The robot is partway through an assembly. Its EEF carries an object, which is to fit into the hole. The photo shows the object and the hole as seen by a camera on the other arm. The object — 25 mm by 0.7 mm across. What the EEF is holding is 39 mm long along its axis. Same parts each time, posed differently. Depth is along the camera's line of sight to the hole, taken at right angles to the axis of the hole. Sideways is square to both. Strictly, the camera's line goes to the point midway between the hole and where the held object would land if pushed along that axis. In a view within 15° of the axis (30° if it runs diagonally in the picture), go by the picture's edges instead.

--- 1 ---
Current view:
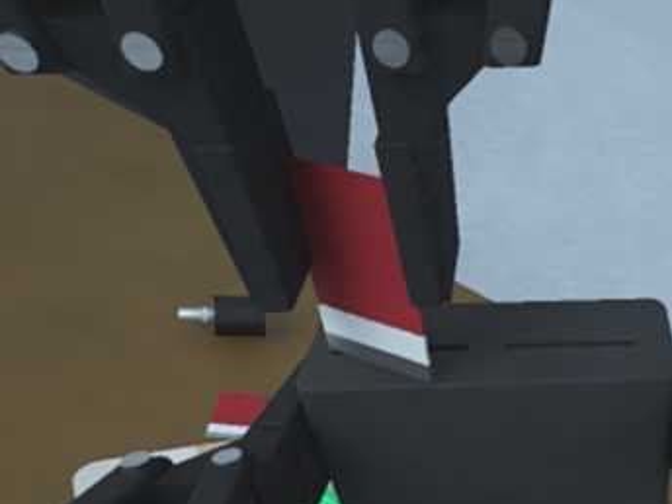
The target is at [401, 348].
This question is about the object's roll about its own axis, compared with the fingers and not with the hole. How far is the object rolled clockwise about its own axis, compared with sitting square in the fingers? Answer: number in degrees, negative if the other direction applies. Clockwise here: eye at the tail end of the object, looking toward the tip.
+30.8

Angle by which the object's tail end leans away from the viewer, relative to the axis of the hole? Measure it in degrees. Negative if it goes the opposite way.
+2.8

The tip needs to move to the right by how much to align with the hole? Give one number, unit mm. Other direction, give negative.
+4.6

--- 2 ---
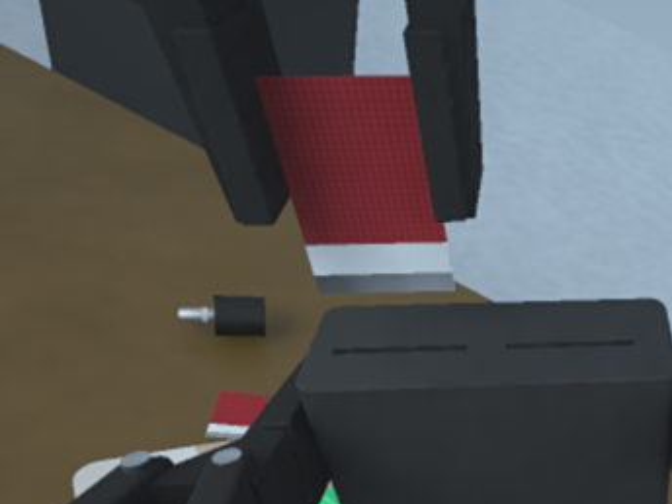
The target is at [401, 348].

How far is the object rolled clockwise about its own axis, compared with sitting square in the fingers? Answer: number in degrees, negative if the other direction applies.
0.0

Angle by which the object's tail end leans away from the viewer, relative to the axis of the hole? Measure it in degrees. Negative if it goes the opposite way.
0.0

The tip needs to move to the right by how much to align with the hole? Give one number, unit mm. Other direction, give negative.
0.0

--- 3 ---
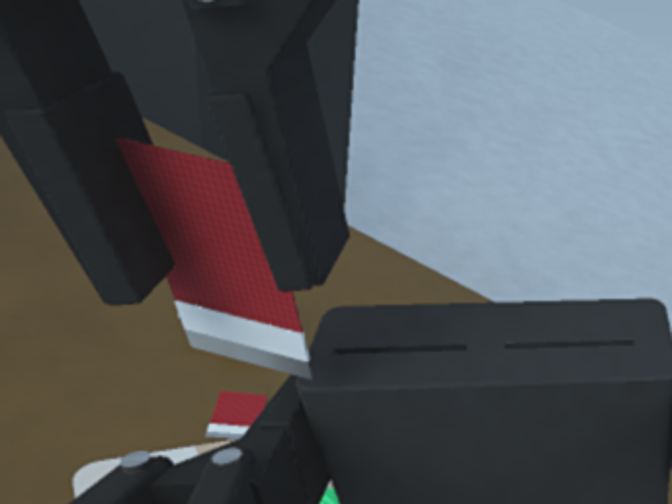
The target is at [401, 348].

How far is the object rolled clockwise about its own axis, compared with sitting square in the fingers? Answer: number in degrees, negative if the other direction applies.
+20.8

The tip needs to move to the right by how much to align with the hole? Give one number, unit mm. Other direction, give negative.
+26.4

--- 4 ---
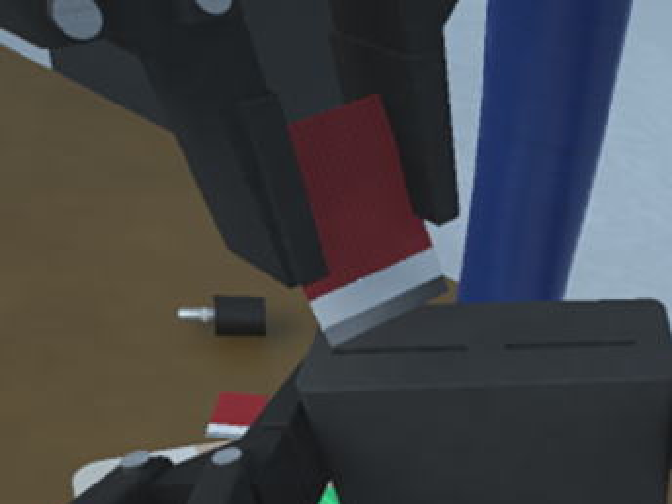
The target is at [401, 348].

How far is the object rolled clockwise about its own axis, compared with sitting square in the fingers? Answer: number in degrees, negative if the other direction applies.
+15.1

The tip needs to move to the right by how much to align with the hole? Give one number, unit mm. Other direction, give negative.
+0.4

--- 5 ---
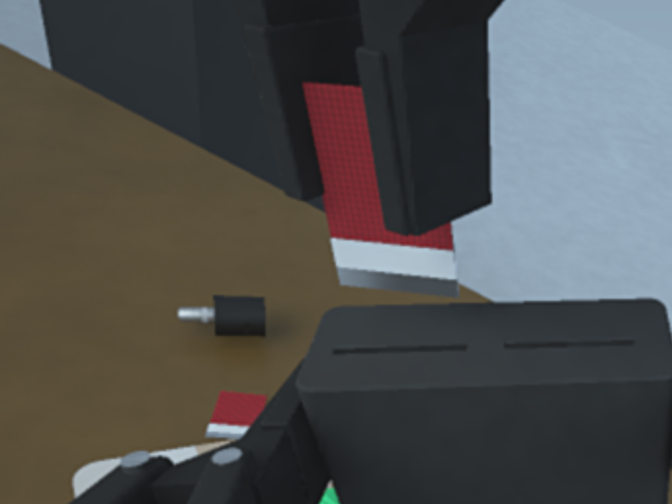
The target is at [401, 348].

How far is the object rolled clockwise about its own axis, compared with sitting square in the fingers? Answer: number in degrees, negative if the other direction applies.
-23.4

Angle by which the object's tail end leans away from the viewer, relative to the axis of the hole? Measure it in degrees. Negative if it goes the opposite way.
+4.2

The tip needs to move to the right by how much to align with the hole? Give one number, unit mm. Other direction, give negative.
-2.2

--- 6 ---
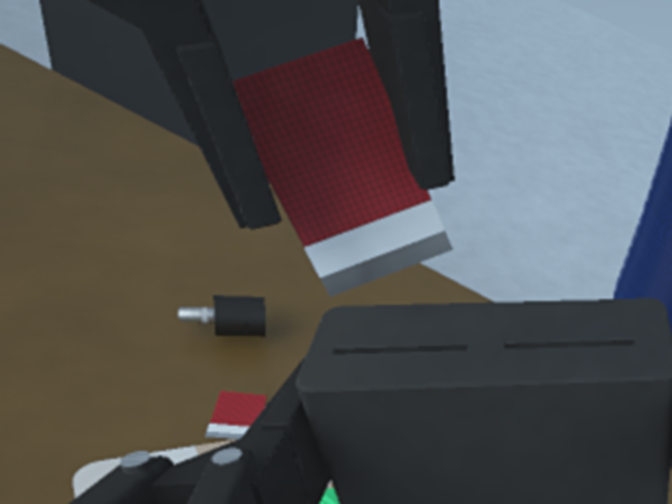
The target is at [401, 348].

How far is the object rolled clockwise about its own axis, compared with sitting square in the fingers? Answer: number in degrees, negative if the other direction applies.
+8.9

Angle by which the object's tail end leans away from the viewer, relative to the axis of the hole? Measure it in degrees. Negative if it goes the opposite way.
+15.7

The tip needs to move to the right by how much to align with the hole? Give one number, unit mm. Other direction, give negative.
-1.6
